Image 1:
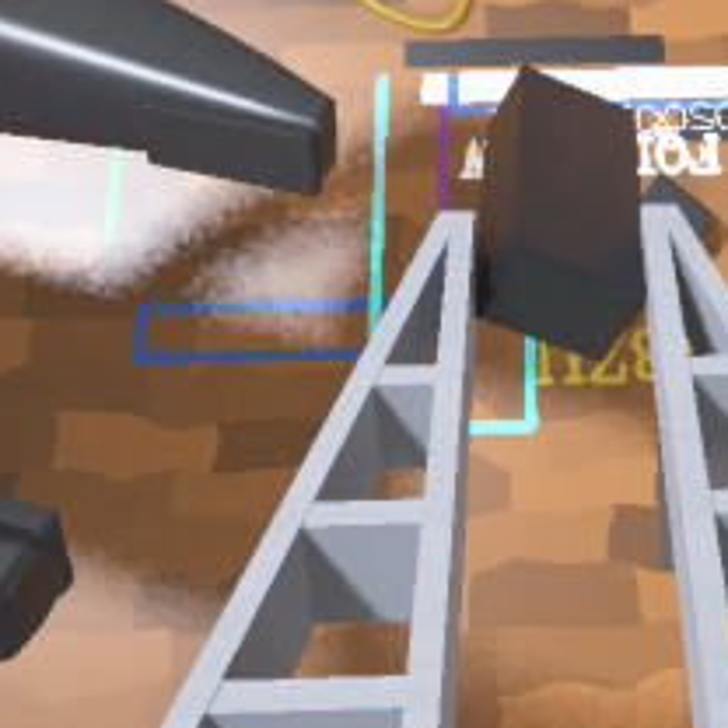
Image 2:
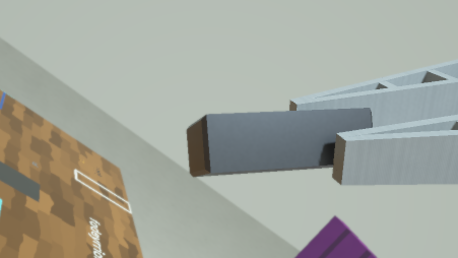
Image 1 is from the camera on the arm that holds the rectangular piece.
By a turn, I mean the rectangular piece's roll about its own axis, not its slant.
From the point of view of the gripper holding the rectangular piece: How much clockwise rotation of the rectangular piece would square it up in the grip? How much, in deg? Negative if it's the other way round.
-28
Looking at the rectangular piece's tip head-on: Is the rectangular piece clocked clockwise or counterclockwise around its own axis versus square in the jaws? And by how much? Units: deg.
28° counterclockwise
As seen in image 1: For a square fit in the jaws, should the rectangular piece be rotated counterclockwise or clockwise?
counterclockwise
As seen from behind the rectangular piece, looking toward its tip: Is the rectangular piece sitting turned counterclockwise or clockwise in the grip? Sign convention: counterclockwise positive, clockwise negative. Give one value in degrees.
-28
